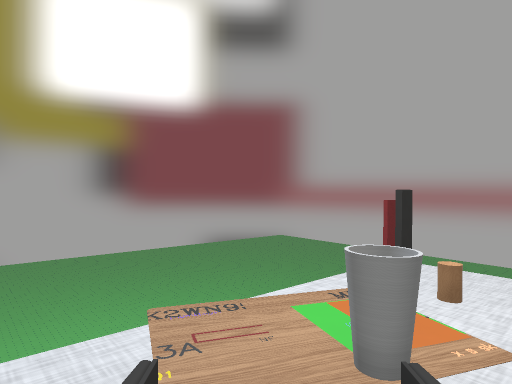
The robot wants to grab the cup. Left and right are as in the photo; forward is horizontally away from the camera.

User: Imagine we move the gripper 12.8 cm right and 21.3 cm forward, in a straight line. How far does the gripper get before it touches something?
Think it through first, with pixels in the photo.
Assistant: Path of the gripper's tip: [279, 372] to [393, 260]
Height above the table: 8.9 cm to 8.9 cm
After 23.0 cm, a finger hits the cup at [348, 263].
Answer: About 23.0 cm
